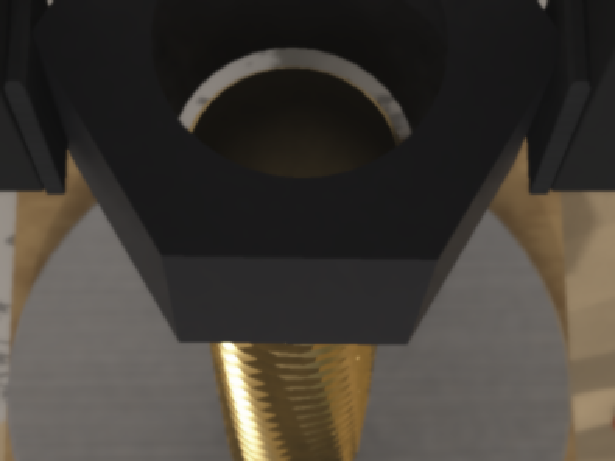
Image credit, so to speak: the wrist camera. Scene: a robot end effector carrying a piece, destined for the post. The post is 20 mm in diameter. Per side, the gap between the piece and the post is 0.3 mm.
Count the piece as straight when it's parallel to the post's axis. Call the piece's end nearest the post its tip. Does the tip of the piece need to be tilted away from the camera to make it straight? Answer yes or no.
no
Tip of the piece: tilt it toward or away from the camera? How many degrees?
Toward, 3°
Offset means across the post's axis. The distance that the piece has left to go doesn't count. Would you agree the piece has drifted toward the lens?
Yes
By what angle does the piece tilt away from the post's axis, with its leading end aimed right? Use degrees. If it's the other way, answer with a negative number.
-2
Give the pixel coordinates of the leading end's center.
[293, 161]
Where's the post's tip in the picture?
[292, 161]
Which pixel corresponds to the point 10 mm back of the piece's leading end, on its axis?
[297, 94]
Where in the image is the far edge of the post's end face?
[291, 67]
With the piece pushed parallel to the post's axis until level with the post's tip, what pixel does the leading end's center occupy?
[293, 174]
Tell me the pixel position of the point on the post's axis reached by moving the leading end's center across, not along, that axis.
[291, 148]
